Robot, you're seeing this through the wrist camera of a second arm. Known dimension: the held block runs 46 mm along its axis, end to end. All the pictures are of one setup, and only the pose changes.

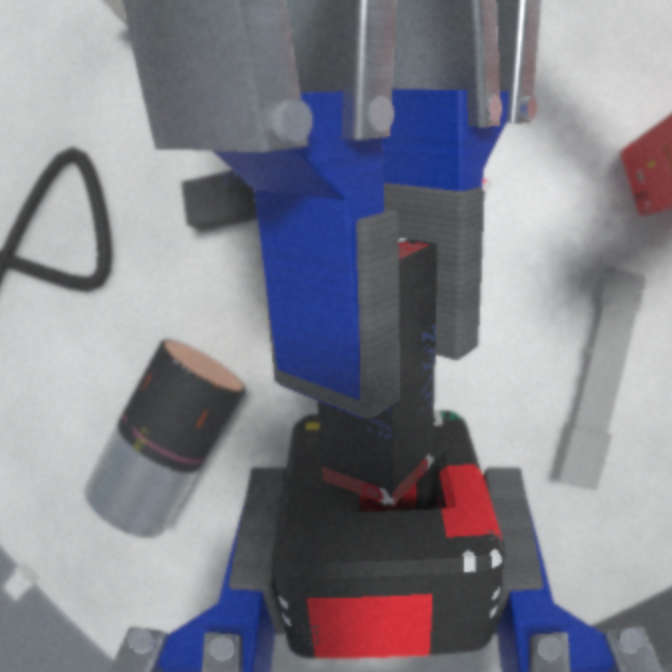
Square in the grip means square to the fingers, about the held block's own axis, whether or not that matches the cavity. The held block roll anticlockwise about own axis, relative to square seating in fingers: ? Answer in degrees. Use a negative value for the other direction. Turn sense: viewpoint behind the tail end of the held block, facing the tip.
6

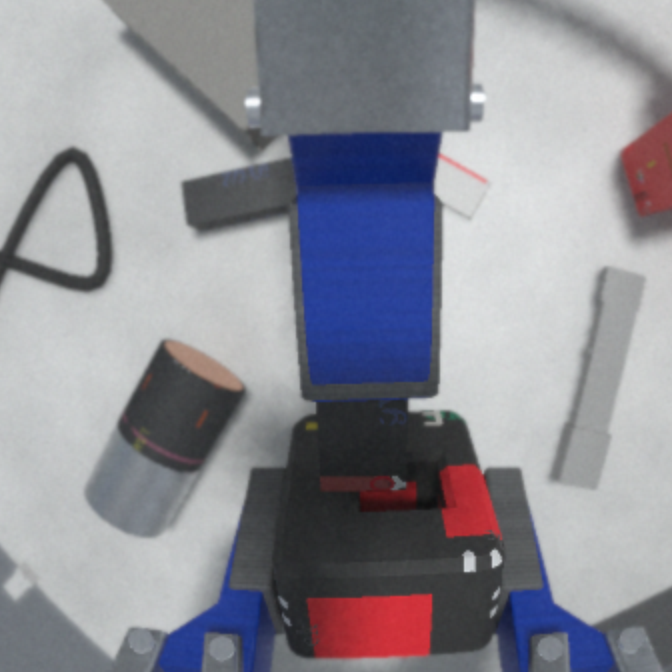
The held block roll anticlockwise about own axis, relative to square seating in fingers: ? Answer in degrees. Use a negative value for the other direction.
0

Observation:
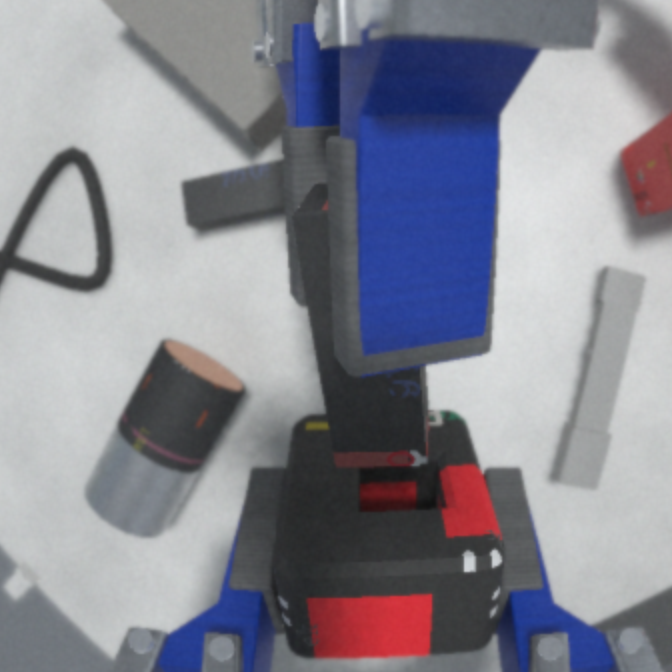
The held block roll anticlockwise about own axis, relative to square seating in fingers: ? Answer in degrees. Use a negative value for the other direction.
-26

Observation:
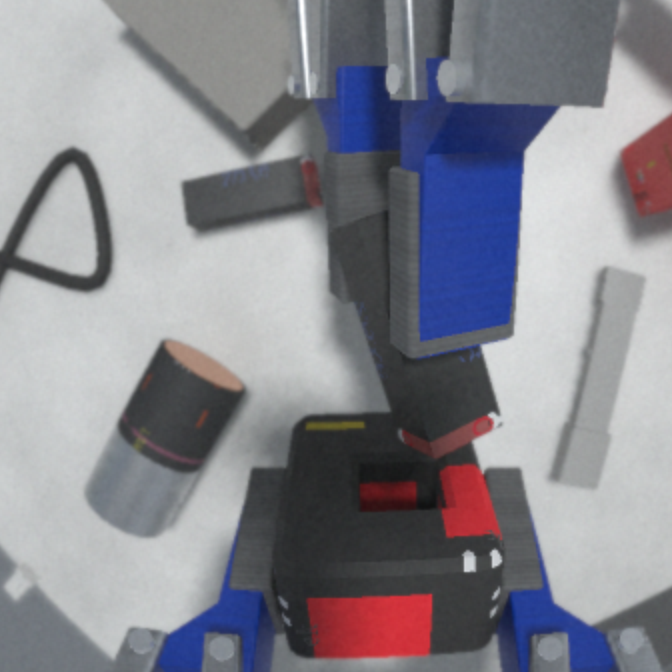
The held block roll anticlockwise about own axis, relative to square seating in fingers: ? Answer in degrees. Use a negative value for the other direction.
2

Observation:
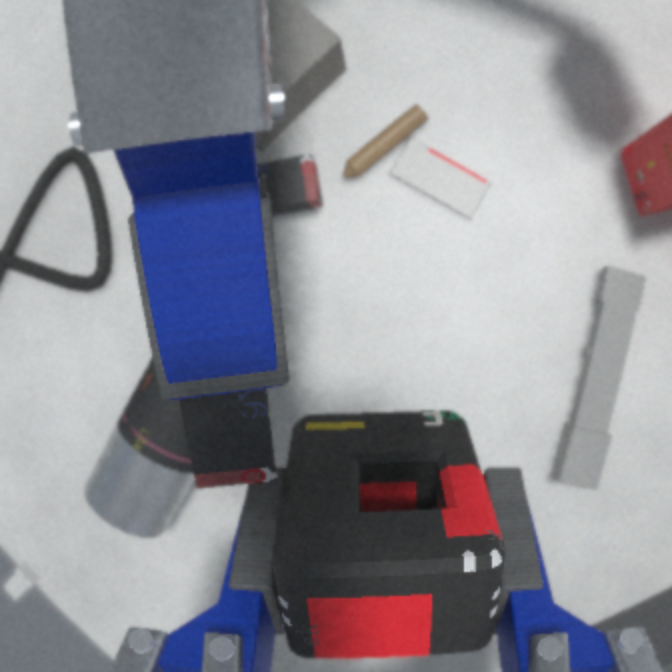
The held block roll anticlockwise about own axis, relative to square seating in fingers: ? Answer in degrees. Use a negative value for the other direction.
0

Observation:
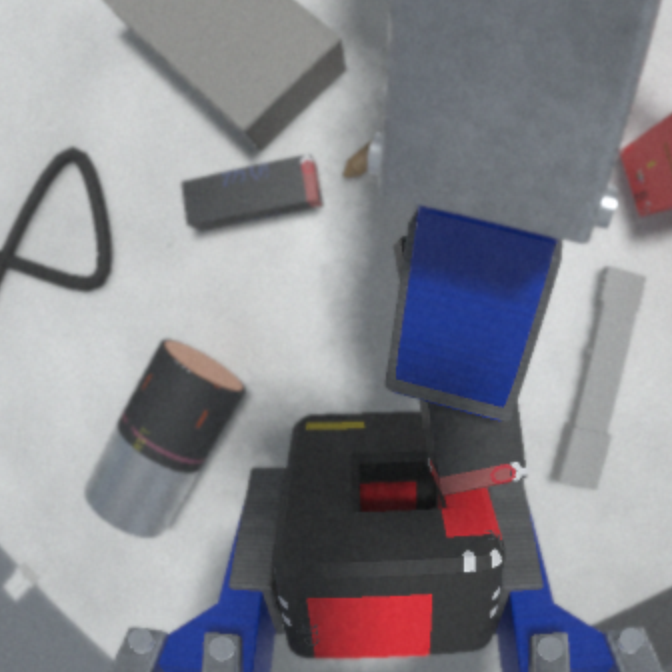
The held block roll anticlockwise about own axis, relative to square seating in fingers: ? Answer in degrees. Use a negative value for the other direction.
26

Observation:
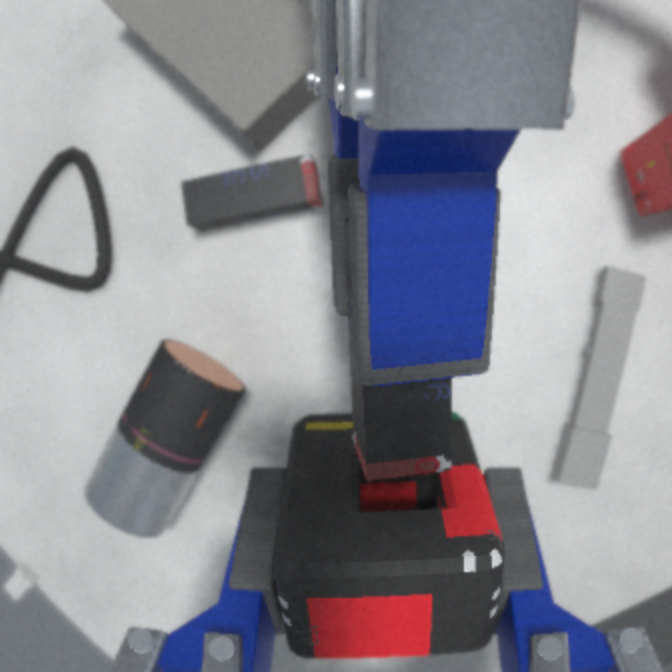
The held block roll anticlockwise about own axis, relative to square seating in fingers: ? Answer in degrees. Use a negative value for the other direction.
0

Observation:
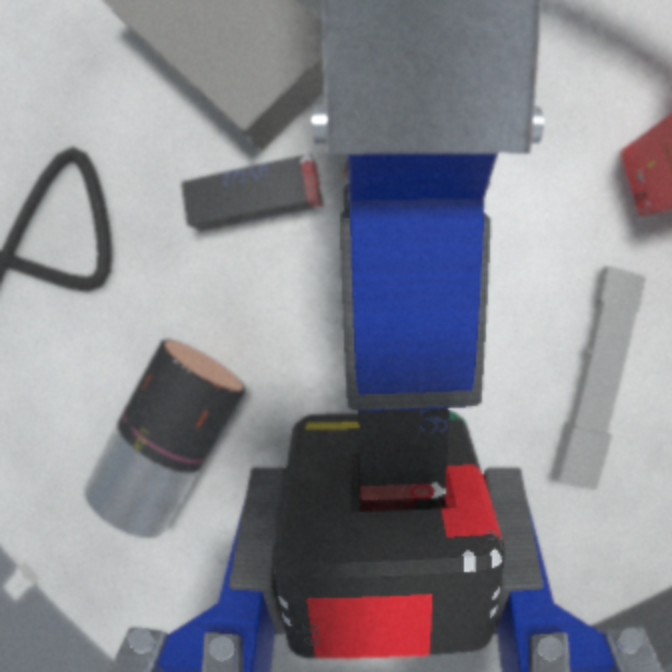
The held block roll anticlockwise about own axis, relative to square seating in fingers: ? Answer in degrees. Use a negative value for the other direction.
0
